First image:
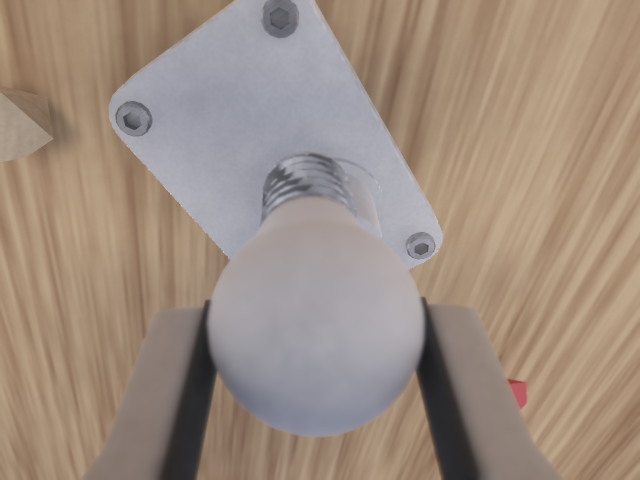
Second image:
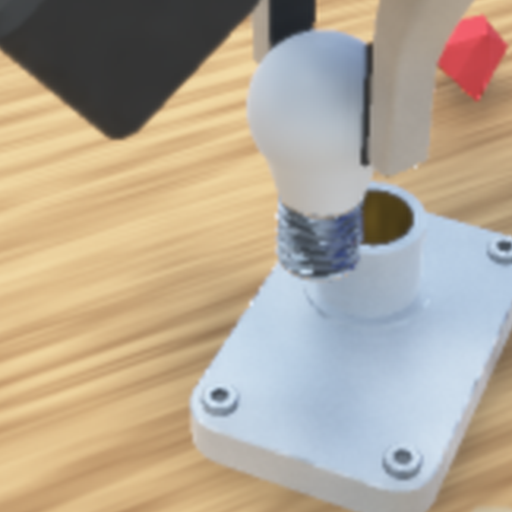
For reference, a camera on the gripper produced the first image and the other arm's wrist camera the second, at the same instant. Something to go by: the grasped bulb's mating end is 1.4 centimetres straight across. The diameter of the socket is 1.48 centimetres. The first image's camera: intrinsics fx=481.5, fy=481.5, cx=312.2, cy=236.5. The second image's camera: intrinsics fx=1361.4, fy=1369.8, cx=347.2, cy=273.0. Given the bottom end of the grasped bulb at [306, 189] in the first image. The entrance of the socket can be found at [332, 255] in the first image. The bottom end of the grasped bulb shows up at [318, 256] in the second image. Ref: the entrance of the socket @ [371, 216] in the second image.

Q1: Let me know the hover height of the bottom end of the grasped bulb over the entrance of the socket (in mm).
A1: 1.4
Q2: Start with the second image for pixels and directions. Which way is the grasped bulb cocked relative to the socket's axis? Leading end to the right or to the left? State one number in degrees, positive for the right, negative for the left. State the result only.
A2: -0.5
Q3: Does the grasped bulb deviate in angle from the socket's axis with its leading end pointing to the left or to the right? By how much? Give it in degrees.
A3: 0.5° left
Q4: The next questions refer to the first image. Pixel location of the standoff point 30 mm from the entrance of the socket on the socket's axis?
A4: [342, 396]
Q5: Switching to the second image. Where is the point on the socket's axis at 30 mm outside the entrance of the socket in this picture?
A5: [379, 71]
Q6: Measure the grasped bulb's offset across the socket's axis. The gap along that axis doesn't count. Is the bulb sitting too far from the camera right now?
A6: No
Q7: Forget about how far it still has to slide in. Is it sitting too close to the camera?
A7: Yes
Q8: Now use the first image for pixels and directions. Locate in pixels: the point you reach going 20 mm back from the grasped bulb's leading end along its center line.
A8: [312, 270]
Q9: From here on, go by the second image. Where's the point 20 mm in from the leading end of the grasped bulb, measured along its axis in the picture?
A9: [321, 157]
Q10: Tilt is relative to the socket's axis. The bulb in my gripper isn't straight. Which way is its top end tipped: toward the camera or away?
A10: Away from the camera.
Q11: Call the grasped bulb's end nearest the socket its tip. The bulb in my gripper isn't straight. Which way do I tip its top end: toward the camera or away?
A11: Toward the camera.
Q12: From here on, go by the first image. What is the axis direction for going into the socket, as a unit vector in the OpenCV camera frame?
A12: [-0.01, -0.56, 0.83]
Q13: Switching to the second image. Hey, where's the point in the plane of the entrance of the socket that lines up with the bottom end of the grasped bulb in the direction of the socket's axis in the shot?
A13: [318, 262]
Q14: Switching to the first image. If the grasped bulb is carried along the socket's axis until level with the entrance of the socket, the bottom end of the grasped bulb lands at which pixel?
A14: [306, 184]
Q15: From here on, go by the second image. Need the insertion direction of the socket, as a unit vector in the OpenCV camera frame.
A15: [-0.03, 0.73, 0.69]
